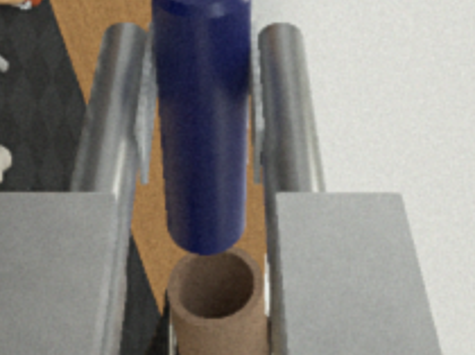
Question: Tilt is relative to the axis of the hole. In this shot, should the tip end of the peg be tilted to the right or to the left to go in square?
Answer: It should be tilted to the right.
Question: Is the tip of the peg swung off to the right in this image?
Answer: No.
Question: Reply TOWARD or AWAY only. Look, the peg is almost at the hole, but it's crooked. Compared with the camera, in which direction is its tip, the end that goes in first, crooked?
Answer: AWAY
